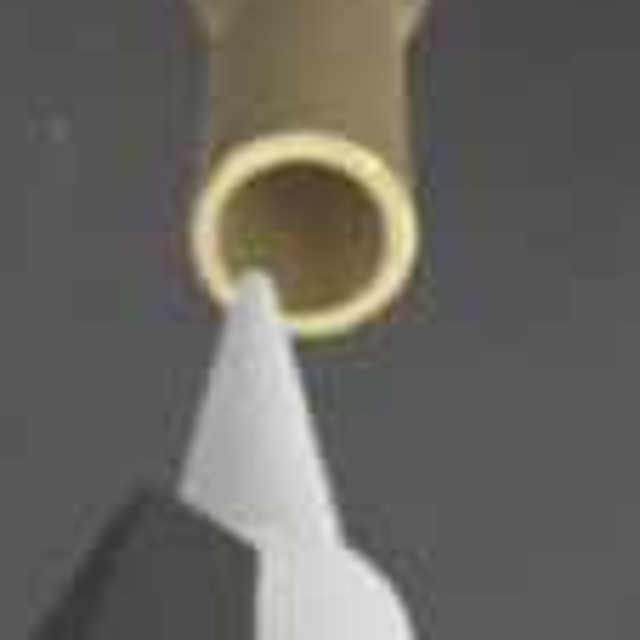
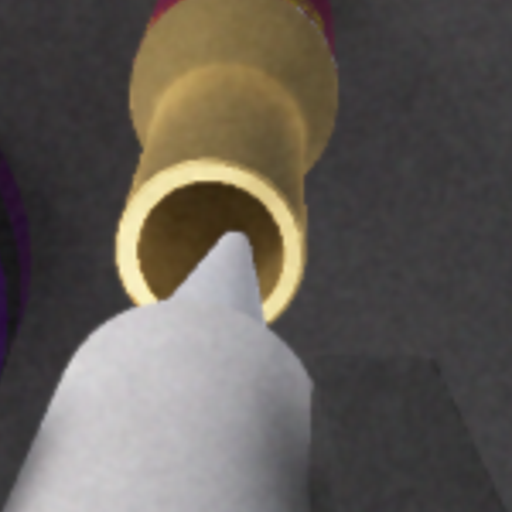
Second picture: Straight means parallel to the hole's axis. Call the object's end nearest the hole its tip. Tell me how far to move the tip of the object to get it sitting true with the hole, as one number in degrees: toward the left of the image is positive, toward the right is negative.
2°
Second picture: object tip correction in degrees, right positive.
-2
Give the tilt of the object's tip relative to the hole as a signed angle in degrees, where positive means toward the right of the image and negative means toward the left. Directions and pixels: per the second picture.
+2°
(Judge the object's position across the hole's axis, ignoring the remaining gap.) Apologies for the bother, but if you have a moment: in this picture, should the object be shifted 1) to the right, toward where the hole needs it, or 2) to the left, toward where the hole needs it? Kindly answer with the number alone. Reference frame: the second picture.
2
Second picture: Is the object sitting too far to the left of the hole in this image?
No
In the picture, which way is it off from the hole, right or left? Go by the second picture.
right
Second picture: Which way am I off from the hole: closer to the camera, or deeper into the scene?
Closer to the camera.
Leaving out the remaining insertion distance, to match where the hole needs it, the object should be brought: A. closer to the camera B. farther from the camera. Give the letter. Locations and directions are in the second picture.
B
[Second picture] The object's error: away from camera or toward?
Toward the camera.
